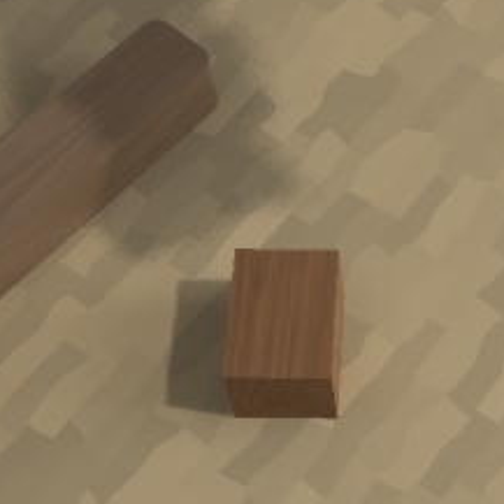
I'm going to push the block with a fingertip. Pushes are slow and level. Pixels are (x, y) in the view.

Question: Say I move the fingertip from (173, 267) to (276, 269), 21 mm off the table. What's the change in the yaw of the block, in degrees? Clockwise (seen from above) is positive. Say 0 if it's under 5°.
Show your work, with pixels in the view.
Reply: In the view, it goes mostly right.
The center of mass is at (286, 334). Projected to the push's height, it's at (283, 321).
The push's line passes above the center of mass.
Pushing right, above the center of mass, turns it clockwise.
Answer: 42
